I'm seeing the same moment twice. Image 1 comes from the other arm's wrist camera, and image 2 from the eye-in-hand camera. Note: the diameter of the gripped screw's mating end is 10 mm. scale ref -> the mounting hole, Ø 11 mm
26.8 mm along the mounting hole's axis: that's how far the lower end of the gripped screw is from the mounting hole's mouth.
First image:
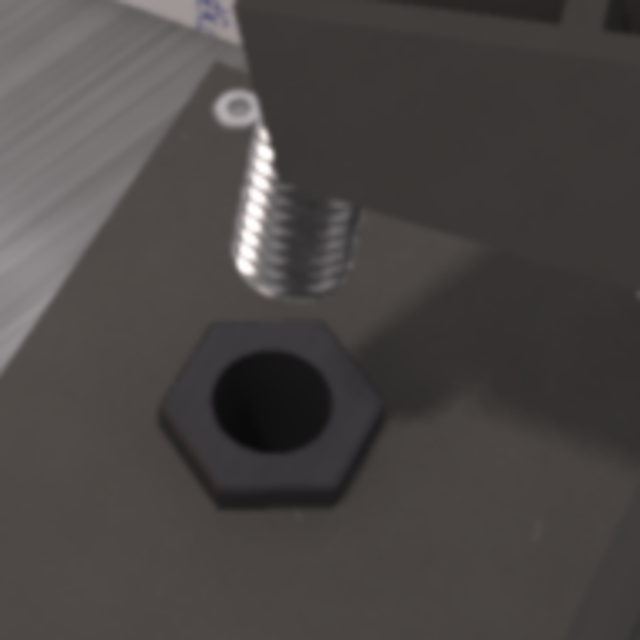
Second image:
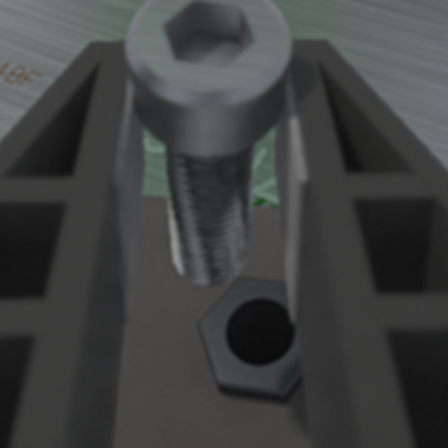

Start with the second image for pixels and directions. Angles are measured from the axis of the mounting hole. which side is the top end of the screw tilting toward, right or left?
right

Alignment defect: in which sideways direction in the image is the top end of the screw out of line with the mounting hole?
Right

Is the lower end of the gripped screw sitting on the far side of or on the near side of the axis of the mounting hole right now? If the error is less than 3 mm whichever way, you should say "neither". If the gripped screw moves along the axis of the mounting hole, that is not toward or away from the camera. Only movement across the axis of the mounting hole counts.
neither

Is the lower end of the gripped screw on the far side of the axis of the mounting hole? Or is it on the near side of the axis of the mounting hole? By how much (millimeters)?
1 mm to the near side

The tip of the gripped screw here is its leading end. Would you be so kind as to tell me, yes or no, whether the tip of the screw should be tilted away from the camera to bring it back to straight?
No

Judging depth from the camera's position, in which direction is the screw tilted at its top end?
Toward the camera's position

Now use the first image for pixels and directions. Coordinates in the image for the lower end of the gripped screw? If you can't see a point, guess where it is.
(291, 260)

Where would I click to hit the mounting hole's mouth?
(272, 401)

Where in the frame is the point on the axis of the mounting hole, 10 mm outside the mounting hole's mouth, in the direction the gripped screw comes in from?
(274, 337)

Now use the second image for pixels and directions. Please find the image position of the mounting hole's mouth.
(260, 331)

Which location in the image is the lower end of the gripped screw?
(210, 253)

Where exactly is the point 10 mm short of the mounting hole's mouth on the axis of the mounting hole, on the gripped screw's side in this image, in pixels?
(252, 299)

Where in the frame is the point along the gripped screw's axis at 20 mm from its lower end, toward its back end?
(209, 174)

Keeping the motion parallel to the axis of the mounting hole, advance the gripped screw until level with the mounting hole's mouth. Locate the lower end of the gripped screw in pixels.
(237, 345)

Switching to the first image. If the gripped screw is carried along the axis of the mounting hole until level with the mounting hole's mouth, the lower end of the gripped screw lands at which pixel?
(282, 440)
